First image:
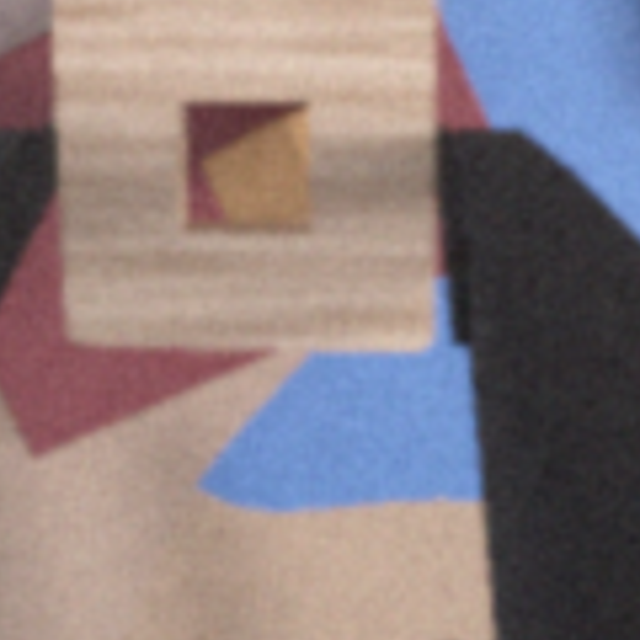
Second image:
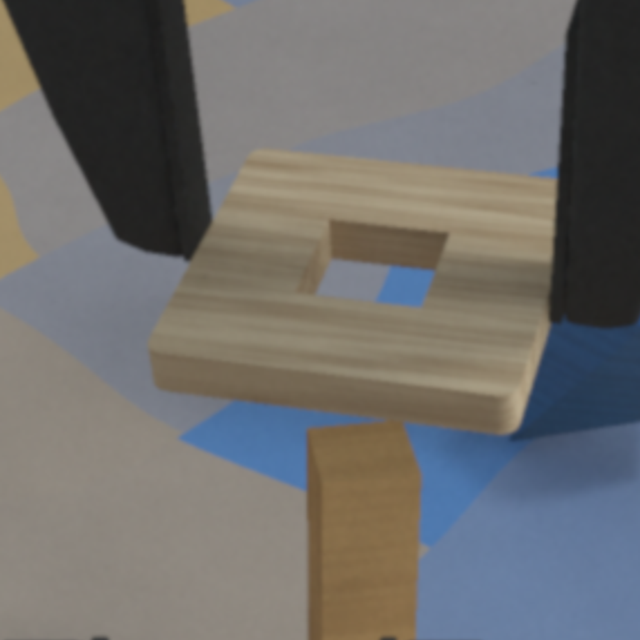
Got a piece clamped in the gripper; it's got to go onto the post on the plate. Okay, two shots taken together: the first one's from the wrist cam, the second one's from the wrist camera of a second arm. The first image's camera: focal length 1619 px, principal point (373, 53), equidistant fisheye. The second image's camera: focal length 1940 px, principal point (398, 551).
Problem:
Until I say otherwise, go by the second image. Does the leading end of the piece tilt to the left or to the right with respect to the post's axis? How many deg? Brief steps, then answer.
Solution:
Leading end at (375, 302)
10 mm back along its center line: (371, 225)
If it were straight, that would be at (377, 219)
The difference has a component of 5.8 px to the left
At about 9.53 px/mm, that's 5.8 / 9.53 = 0.6 mm
Its rear end leans asin(0.6 / 10) = 3° that way, so its leading end points to the right
Answer: 3° right
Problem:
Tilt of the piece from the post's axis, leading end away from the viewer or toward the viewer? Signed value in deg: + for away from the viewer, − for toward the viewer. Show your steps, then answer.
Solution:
If it were straight, the piece would be seen about 60° from end-on
It's seen about 53° from end-on
Its rear end leans 60 - 53 = 7° toward the viewer, so its leading end points away from the viewer
Answer: 7
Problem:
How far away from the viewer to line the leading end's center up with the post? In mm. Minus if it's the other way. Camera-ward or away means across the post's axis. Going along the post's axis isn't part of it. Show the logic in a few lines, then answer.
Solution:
Leading end at (375, 302), post at (363, 450)
Gap along the axis ≈ 16.5 mm
Pushed straight on, it lands at (373, 429)
Its miss has a component of 21.6 px away from the viewer
Scale that way ≈ 4.95 px/mm
Offset = 21.6 / 4.95 = 4.4 mm
Answer: -4.4
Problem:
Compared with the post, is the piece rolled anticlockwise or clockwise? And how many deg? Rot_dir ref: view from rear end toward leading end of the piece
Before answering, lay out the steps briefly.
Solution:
Across its leading end, its midline runs from (206, 282) to (551, 322)
Matched to the post, that would run from (198, 328) to (549, 276)
So it's rolled about 25° clockwise
Answer: 25° clockwise
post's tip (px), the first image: (264, 185)
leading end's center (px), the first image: (250, 157)
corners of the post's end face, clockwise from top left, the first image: (201, 162), (287, 121), (328, 209), (242, 249)
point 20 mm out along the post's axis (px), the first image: (246, 204)
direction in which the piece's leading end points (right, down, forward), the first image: [0.06, -0.14, 0.99]
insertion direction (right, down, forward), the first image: [0.03, -0.01, 1.00]
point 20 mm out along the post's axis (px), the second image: (365, 294)
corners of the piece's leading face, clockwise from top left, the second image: (256, 186), (583, 221), (515, 439), (148, 391)
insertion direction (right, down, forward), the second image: [-0.02, 0.80, 0.60]
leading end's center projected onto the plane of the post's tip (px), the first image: (264, 146)
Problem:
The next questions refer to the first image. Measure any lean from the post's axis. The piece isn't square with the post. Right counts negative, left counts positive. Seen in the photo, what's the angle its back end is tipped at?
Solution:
2°
